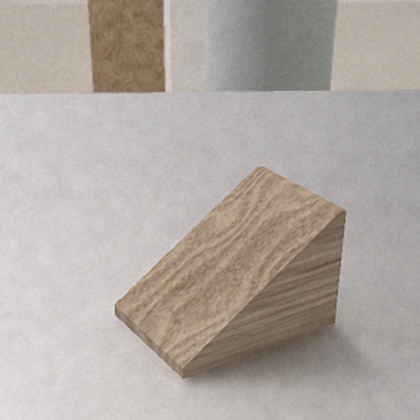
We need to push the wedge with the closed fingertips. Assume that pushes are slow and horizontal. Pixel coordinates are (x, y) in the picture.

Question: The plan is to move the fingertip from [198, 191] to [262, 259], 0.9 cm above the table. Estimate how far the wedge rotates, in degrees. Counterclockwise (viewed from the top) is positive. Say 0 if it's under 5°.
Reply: -25
